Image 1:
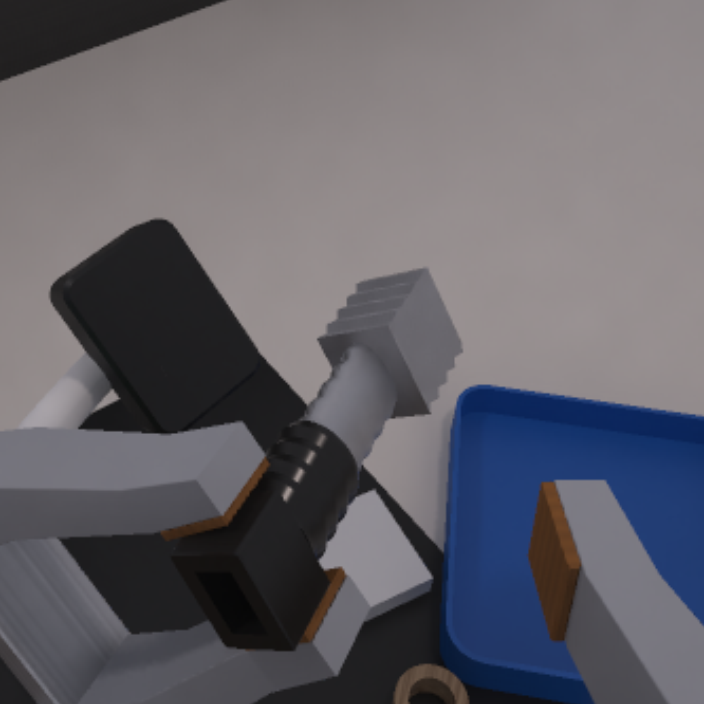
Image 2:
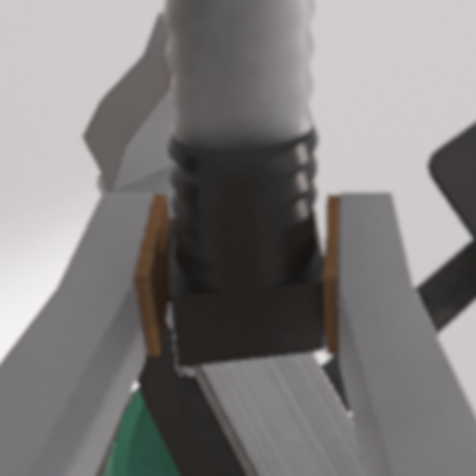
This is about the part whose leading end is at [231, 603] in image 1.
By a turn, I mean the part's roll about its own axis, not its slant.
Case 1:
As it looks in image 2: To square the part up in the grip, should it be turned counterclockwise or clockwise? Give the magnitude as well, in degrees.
9 degrees clockwise
